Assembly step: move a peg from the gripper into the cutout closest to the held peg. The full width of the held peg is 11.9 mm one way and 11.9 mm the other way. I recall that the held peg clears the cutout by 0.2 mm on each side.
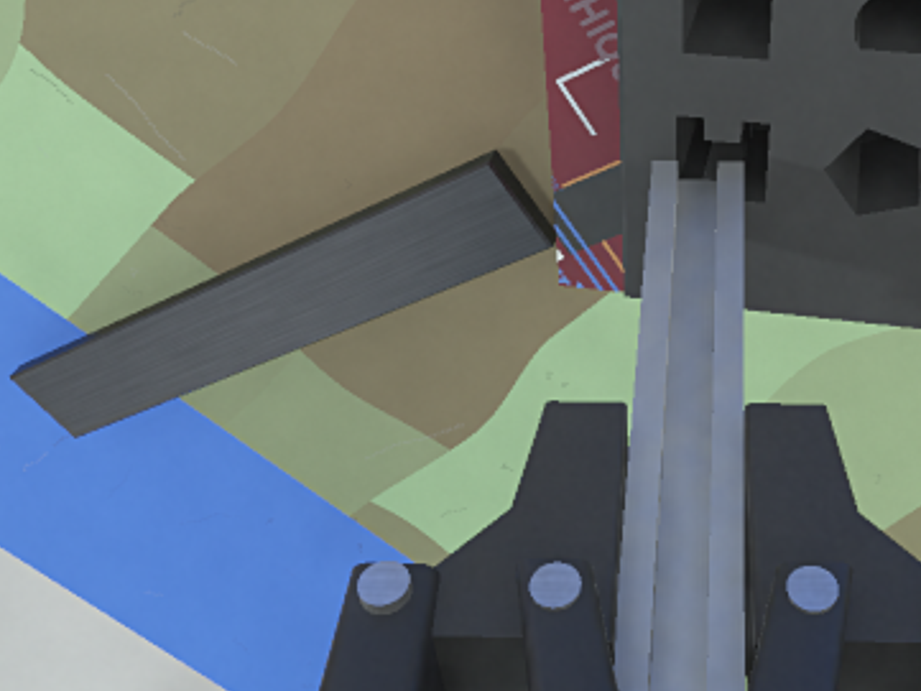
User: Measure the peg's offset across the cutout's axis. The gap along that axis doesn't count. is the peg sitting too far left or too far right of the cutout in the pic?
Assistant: too far left
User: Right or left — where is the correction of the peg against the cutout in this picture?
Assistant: Right
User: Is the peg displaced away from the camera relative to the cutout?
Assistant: Yes
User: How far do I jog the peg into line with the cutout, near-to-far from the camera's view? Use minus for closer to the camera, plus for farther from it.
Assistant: -5.0 mm
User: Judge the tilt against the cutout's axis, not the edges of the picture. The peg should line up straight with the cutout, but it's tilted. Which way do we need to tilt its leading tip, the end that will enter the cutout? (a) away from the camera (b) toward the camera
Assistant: a
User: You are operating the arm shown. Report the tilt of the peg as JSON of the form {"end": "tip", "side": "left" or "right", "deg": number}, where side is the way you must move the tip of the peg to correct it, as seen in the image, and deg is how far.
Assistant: {"end": "tip", "side": "right", "deg": 9}
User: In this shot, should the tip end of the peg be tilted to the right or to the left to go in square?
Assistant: It should be tilted to the right.
